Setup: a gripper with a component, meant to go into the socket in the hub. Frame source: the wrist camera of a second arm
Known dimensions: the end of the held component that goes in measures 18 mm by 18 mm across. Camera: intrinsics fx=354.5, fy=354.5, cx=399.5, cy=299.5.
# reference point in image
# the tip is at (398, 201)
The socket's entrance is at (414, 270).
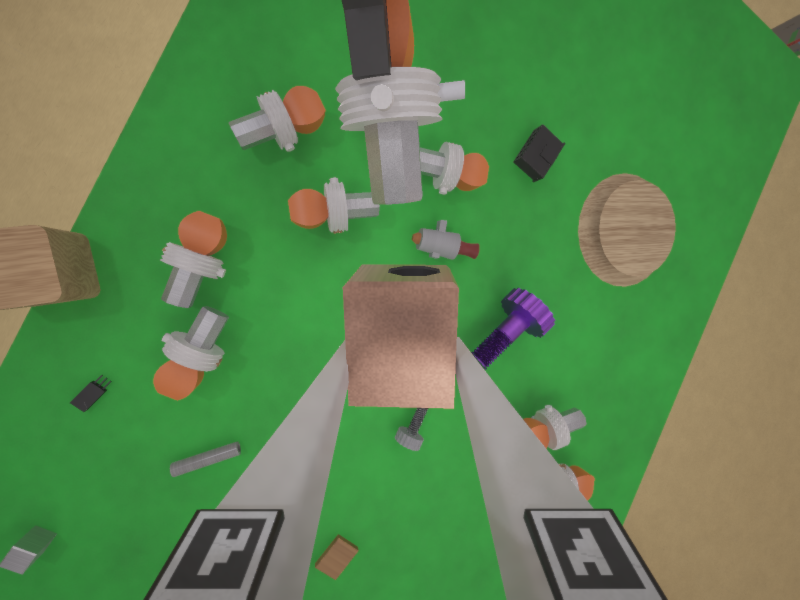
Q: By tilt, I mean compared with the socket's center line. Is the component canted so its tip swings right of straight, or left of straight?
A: Right

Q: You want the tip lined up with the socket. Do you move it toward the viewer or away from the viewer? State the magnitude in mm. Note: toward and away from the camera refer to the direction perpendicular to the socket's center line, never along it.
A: 11 mm away

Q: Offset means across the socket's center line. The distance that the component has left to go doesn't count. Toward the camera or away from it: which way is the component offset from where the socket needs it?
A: Toward

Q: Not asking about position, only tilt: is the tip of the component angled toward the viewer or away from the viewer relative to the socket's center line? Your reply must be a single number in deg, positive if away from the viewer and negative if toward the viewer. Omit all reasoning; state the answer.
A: 5

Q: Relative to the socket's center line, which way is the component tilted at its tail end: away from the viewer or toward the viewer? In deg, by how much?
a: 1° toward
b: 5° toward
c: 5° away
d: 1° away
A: b
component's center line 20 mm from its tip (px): (393, 142)
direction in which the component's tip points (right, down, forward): [0.09, 0.93, 0.36]
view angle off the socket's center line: 79°
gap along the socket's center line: 28 mm
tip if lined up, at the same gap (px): (414, 201)
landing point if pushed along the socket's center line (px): (398, 276)
